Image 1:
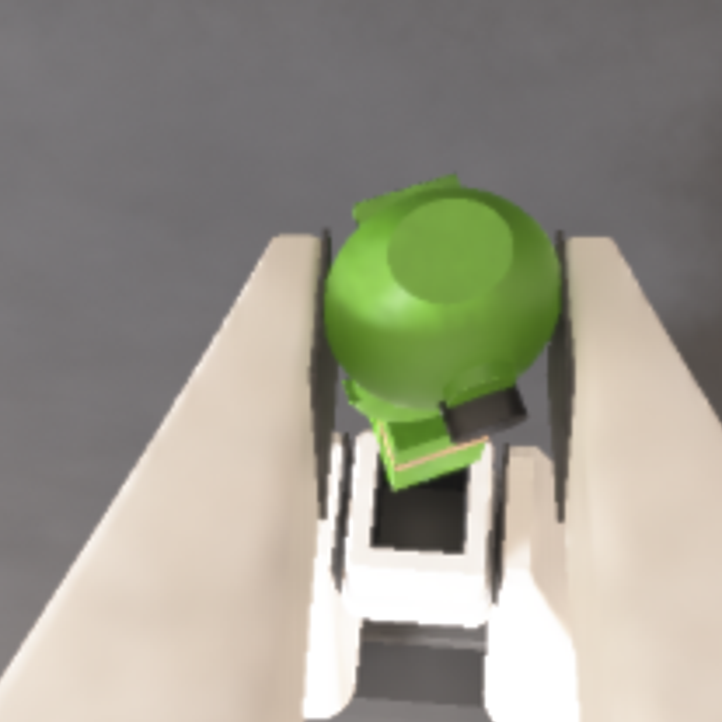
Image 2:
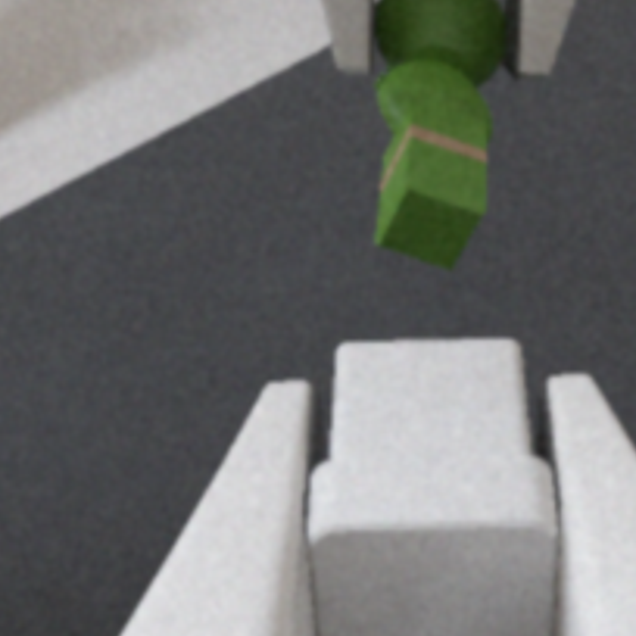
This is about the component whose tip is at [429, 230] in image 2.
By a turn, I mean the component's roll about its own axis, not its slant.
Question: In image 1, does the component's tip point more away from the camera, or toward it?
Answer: Away
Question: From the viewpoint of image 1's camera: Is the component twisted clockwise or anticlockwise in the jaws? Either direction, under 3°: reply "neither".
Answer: Anticlockwise
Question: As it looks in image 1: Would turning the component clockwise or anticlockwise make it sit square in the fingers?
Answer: Clockwise
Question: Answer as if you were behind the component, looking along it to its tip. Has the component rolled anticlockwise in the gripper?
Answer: Yes
